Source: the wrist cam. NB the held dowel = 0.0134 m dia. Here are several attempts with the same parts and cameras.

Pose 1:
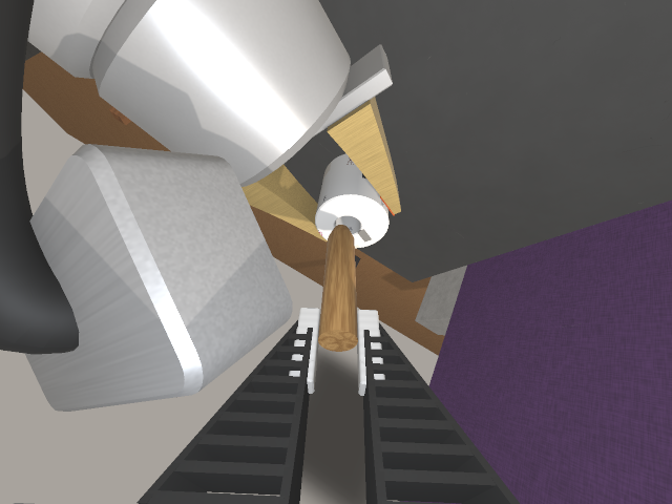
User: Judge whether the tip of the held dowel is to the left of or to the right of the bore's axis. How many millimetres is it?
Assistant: left, 3.1 mm
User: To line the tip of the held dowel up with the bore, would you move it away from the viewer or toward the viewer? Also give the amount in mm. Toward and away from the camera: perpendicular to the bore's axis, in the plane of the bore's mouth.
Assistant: away, 0.1 mm
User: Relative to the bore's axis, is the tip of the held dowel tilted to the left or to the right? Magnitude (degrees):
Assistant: left, 3°
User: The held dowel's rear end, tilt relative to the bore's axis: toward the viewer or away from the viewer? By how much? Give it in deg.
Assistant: toward, 10°
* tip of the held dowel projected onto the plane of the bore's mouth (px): (341, 225)

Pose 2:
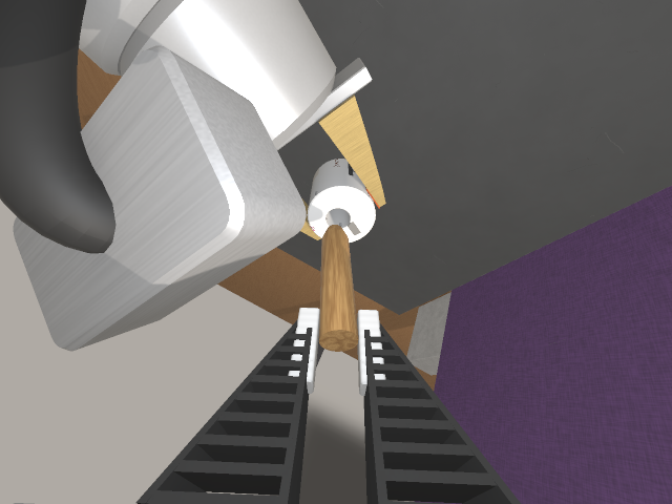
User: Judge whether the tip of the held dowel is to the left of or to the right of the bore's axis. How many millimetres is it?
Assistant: left, 1.7 mm
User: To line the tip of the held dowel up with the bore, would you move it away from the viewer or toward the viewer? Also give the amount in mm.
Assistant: away, 2.8 mm
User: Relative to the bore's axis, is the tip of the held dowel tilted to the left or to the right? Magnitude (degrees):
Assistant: left, 2°
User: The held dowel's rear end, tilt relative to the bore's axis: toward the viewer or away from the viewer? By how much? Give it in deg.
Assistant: 0°
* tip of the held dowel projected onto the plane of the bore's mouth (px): (335, 215)

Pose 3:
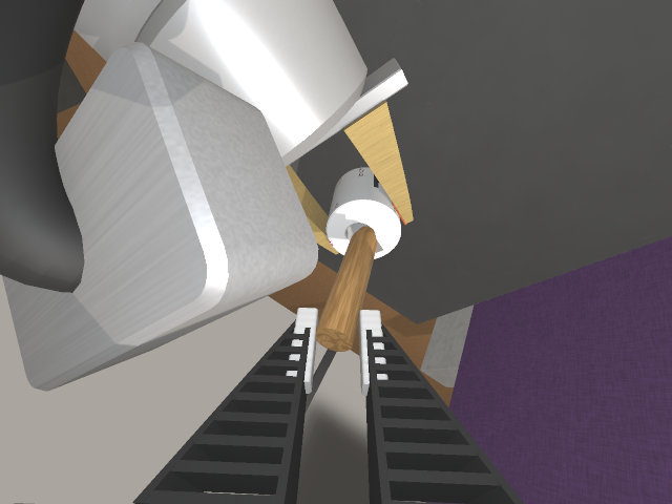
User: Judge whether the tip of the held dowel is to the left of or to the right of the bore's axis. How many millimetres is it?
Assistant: right, 4.0 mm
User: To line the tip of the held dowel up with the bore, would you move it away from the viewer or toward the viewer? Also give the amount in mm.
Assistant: away, 2.0 mm
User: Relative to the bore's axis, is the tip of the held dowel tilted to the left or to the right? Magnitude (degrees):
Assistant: right, 10°
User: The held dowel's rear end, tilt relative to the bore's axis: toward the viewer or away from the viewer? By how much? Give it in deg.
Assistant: 0°
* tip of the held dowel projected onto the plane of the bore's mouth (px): (366, 232)

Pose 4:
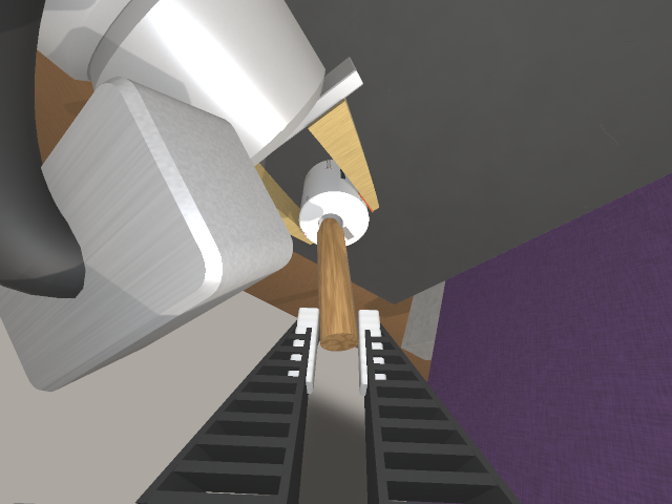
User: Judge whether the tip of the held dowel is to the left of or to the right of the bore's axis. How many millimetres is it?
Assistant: left, 0.4 mm
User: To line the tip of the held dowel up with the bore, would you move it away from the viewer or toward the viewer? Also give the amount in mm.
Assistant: away, 8.1 mm
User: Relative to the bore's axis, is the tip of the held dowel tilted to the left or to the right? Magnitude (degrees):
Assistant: left, 3°
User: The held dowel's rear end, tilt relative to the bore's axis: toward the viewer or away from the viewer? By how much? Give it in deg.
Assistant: away, 3°
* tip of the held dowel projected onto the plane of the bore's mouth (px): (329, 212)
